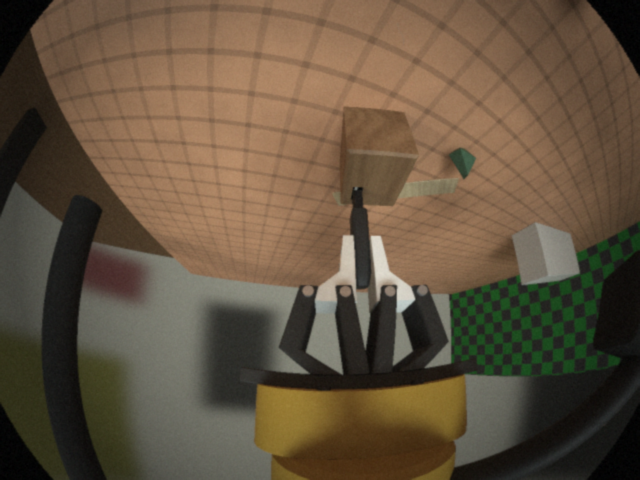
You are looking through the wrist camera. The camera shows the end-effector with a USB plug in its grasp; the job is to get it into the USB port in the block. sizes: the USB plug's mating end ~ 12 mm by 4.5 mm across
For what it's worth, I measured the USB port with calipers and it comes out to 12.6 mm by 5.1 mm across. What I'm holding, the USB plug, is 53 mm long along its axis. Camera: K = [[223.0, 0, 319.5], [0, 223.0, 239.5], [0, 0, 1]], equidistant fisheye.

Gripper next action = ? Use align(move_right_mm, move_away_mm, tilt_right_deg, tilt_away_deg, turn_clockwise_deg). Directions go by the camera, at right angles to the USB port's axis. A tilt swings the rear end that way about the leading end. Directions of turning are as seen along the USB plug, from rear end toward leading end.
align(0.0, -0.2, 0, 0, 0)

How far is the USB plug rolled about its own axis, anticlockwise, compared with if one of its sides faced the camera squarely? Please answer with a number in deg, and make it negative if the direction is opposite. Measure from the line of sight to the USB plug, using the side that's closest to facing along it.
-9

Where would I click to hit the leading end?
[356, 195]

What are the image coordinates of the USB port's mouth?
[356, 193]

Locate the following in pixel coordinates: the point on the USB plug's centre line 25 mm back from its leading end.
[359, 235]

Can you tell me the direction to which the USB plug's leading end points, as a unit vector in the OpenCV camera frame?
[0.02, -0.93, 0.38]

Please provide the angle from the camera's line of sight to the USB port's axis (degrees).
56

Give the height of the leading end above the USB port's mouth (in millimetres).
1

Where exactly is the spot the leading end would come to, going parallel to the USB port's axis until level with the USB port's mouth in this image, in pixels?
[356, 193]
